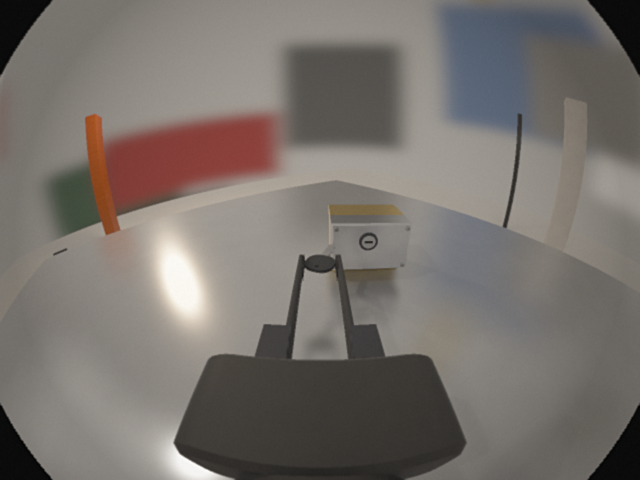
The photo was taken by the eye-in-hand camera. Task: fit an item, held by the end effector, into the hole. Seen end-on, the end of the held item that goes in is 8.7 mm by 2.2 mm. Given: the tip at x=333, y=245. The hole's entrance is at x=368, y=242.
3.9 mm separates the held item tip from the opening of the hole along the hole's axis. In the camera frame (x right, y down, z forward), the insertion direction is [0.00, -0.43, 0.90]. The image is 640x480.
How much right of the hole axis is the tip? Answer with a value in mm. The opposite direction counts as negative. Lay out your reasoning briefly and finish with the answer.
Tip at x=333, y=245, hole at x=368, y=242
Gap along the axis ≈ 3.9 mm
Pushed straight in, it lands at x=333, y=243
Its miss has a component of 34.1 px left
Scale that way ≈ 0.94 px/mm
Offset = 34.1 / 0.94 = 36.3 mm
Answer: -36.3

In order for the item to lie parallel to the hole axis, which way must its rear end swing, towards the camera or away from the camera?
Away

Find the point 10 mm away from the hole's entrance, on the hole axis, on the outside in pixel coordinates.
x=370, y=246

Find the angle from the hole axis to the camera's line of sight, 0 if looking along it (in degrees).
29

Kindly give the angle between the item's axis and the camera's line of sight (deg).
31

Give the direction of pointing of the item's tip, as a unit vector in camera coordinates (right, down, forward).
[0.36, -0.39, 0.85]

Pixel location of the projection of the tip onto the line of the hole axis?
x=369, y=243
